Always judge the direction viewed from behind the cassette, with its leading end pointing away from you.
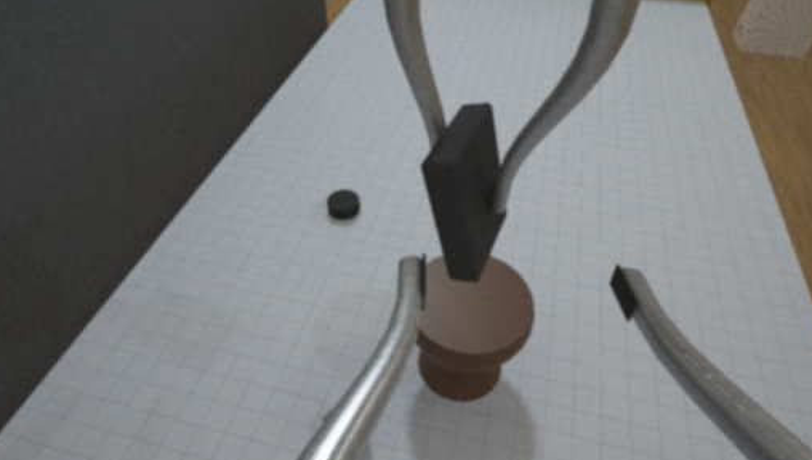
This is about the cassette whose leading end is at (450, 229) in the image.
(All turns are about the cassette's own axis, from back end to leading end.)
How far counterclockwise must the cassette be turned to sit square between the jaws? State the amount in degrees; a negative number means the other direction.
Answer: 19

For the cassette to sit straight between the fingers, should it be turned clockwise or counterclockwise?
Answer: Counterclockwise
